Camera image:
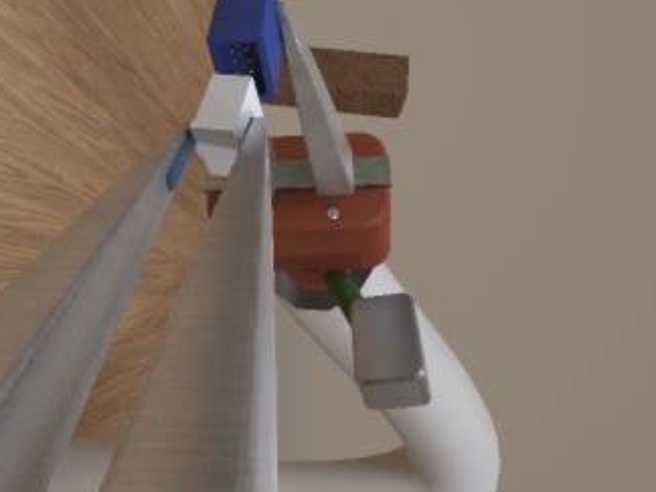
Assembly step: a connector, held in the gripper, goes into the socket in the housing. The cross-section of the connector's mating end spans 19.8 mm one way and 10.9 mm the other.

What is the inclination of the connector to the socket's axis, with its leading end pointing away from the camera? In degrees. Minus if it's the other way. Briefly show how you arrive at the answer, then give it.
Leading end at (240, 98)
10 mm back along its center line: (230, 127)
If it were straight, that would be at (236, 125)
The difference has a component of 4.2 px further from the camera
At about 2.6 px/mm, that's 4.2 / 2.6 = 1.6 mm
Its tail end leans asin(1.6 / 10) = 9° that way, so its leading end points nearer to the camera
Answer: -9

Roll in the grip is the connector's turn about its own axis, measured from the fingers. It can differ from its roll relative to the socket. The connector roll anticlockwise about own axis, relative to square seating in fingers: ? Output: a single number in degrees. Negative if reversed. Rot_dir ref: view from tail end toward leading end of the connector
1

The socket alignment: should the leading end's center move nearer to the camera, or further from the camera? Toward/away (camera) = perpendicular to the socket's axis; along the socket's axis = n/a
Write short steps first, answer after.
Leading end at (240, 98), socket at (242, 70)
Gap along the axis ≈ 13.4 mm
Pushed straight in, it lands at (245, 66)
Its miss has a component of 4.3 px nearer to the camera
Scale that way ≈ 2.55 px/mm
Offset = 4.3 / 2.55 = 1.7 mm
Answer: Further

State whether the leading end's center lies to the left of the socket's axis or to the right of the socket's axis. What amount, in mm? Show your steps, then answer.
Leading end at (240, 98), socket at (242, 70)
Gap along the axis ≈ 13.4 mm
Pushed straight in, it lands at (245, 66)
Its miss has a component of 2.3 px to the right
Scale that way ≈ 3.43 px/mm
Offset = 2.3 / 3.43 = 0.7 mm
Answer: Right, 0.7 mm

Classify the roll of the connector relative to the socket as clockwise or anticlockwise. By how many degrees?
0°

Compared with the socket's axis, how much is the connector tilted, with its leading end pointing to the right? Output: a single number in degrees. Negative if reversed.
8

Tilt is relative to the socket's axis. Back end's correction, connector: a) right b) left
a

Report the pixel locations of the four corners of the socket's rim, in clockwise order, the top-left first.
(215, 44), (256, 41), (267, 94), (229, 96)
